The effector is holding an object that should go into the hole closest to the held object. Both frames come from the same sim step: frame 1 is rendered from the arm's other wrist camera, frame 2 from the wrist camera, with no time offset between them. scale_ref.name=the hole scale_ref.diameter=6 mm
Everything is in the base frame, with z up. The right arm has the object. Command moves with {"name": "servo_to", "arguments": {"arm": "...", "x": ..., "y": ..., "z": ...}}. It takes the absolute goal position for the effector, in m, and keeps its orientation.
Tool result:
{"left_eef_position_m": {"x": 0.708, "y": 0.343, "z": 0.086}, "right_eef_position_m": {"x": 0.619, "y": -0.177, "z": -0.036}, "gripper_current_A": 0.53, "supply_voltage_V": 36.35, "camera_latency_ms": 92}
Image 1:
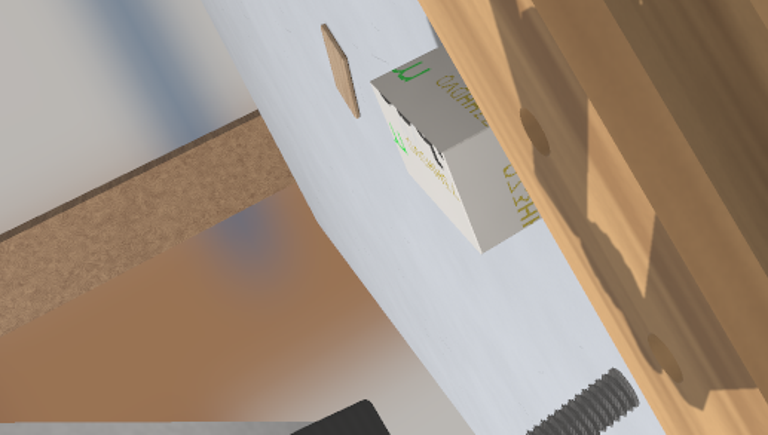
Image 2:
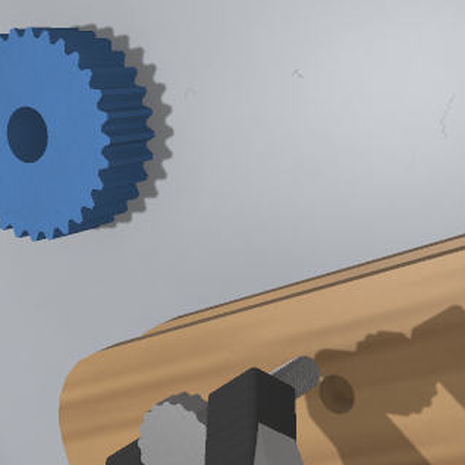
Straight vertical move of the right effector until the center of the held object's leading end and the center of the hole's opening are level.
{"name": "servo_to", "arguments": {"arm": "right", "x": 0.619, "y": -0.177, "z": -0.040}}
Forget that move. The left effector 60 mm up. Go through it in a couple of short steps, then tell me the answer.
Now at {"x": 0.708, "y": 0.343, "z": 0.086}
Move by {"x": 0.000, "y": 0.000, "z": 0.060}
x: 0.708 + 0.000 = 0.708
y: 0.343 + 0.000 = 0.343
z: 0.086 + 0.060 = 0.146
=> {"name": "servo_to", "arguments": {"arm": "left", "x": 0.708, "y": 0.343, "z": 0.146}}
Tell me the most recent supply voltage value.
36.35 V
